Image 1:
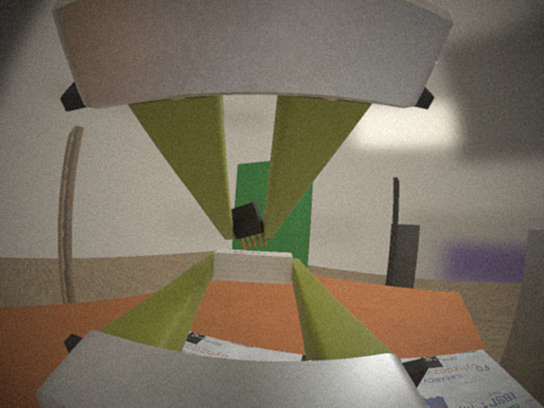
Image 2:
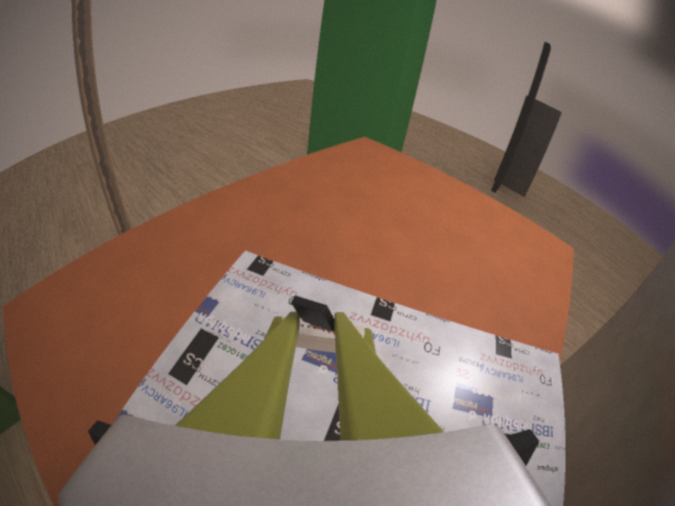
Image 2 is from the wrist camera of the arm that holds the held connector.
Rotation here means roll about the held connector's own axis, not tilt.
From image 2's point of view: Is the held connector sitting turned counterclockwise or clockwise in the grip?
Clockwise
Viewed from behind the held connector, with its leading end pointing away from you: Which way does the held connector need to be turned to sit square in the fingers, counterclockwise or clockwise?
Counterclockwise
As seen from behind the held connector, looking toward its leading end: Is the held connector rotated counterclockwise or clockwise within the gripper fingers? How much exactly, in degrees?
Clockwise, 29 deg
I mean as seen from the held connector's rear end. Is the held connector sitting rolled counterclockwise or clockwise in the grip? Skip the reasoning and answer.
Clockwise
